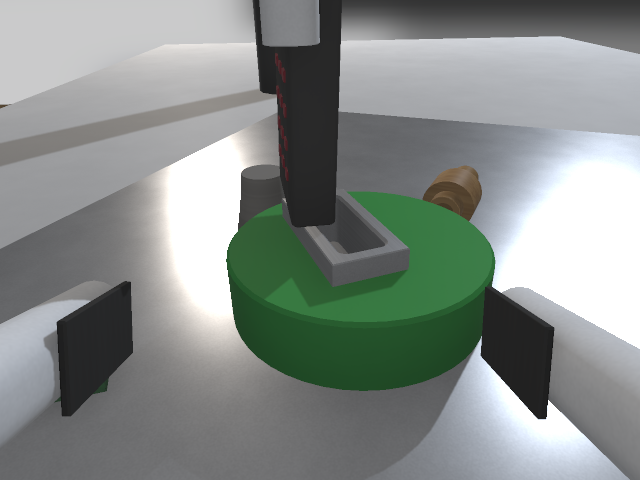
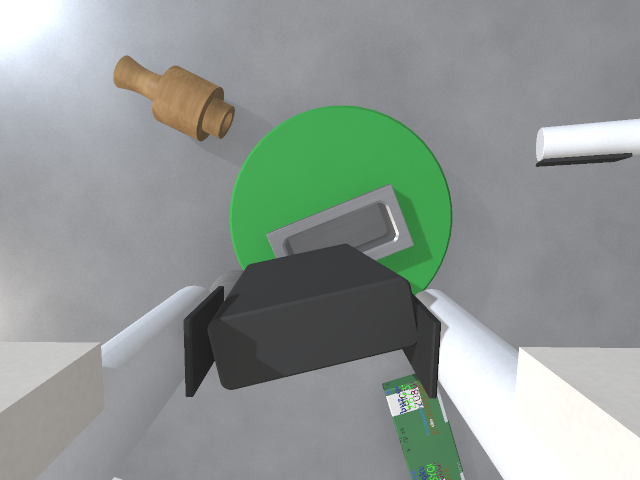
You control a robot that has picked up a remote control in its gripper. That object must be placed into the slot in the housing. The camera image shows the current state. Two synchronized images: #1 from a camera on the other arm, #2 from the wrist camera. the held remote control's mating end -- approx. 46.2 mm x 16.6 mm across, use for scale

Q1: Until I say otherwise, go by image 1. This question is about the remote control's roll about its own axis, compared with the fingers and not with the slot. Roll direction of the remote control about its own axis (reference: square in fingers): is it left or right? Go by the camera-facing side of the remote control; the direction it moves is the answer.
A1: right
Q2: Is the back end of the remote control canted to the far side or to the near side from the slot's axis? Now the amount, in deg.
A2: near side, 4 deg
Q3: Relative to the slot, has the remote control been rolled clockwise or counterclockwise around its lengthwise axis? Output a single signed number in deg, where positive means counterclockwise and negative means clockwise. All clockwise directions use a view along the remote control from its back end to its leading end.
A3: -10
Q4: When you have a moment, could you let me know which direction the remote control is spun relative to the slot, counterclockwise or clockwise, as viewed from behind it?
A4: Clockwise
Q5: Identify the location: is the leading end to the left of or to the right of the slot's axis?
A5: left
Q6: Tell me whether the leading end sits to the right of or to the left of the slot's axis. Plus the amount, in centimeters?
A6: left, 1.31 cm
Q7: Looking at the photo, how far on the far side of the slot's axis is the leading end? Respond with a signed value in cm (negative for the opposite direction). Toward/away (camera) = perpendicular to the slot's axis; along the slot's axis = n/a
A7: 1.74
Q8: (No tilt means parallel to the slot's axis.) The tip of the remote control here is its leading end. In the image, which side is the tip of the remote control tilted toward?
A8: Left
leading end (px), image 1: (305, 198)
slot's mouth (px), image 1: (338, 220)
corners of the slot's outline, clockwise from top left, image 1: (297, 201), (336, 194), (388, 243), (341, 253)
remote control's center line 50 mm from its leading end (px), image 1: (304, 74)
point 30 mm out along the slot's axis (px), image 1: (338, 144)
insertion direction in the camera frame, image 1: [0.02, 0.89, 0.46]
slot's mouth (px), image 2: (340, 240)
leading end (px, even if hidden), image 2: (301, 272)
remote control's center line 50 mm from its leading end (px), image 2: (308, 299)
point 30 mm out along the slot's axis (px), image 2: (346, 250)
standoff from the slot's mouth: 0.21 cm
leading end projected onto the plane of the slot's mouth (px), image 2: (301, 271)
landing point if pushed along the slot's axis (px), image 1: (305, 202)
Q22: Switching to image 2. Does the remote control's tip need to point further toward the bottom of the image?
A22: No
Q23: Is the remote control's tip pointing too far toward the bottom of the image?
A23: Yes
